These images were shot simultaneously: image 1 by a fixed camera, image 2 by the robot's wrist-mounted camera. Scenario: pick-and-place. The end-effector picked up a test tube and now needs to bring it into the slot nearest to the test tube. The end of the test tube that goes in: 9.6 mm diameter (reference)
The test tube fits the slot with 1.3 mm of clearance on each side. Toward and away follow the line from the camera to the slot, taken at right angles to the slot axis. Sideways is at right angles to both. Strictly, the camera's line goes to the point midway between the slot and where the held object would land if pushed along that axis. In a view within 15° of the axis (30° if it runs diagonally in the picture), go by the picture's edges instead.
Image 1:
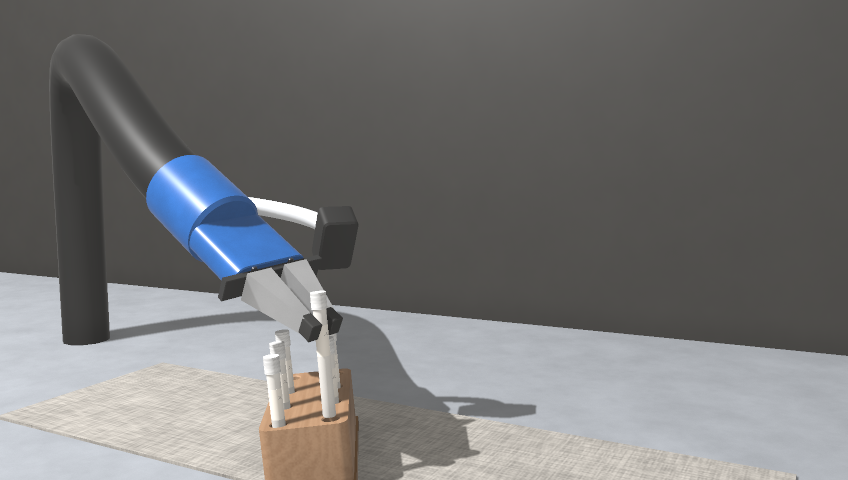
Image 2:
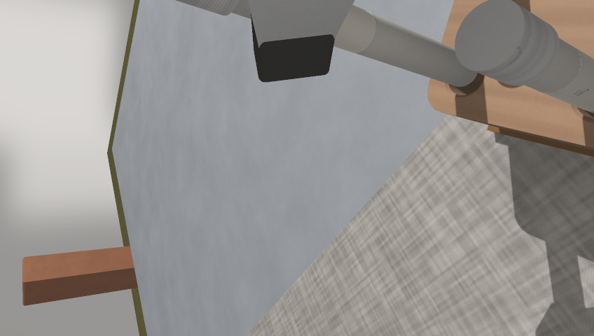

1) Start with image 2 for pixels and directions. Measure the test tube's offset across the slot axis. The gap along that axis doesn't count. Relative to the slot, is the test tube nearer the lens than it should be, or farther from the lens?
Nearer
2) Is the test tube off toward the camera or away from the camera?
toward the camera
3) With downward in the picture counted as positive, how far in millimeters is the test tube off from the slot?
-0.9 mm
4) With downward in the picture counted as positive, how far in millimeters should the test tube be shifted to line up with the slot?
+0.9 mm
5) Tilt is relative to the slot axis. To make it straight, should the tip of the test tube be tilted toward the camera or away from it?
The tip should be tilted 2° toward the camera.
